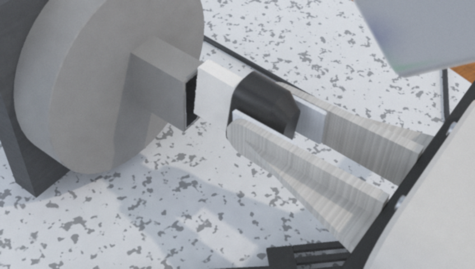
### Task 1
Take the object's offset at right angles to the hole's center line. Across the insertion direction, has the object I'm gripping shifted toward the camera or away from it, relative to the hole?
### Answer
It has shifted toward the camera.

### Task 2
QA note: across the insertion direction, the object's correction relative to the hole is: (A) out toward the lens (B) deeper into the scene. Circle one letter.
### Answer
B

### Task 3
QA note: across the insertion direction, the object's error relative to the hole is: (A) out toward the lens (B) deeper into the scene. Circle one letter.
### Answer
A

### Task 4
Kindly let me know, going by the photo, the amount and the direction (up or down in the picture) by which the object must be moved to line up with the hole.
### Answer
Down, 6.4 mm

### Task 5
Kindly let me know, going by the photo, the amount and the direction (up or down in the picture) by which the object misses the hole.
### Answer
Up, 6.4 mm

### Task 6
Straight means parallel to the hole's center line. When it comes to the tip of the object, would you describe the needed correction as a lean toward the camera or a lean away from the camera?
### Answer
Away

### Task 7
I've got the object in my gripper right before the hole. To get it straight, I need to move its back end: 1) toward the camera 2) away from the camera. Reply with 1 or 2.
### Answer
1

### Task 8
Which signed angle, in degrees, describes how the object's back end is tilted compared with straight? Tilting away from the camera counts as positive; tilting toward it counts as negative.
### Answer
+3°
